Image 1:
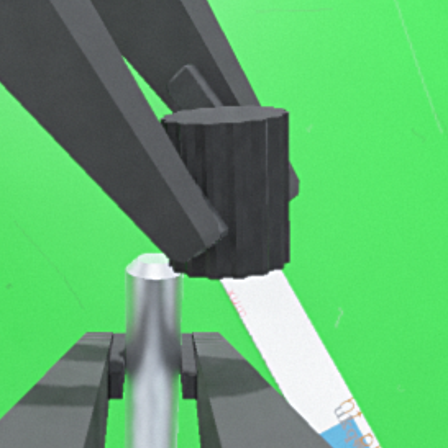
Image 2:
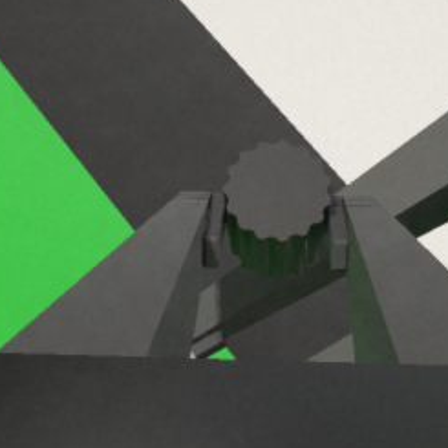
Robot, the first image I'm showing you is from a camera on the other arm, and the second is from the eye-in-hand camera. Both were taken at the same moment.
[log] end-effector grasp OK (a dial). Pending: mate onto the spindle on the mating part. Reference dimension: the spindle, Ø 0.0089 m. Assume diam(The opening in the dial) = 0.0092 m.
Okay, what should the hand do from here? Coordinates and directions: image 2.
Tilt the dial's back end 5.4° away from the camera, pivoting on its leading end. Shift the dial 19 mm left and 18 mm towards the camera. Then guide it straight on.
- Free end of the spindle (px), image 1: (155, 258)
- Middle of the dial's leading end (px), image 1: (228, 262)
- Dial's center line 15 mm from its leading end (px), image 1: (224, 141)
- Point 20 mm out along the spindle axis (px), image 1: (158, 126)
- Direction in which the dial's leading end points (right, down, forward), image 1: [0.06, 0.93, 0.37]
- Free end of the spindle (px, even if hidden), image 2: (170, 367)
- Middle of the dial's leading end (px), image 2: (276, 233)
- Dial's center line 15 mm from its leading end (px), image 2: (277, 198)
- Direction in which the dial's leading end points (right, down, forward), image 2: [0.00, 0.32, 0.95]
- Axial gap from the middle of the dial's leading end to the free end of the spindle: 8 mm
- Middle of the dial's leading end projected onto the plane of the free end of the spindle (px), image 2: (275, 253)
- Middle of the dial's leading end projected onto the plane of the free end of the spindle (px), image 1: (225, 319)
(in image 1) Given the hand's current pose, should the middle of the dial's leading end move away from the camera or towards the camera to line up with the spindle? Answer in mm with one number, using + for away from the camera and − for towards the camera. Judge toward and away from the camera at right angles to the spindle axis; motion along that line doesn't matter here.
+23
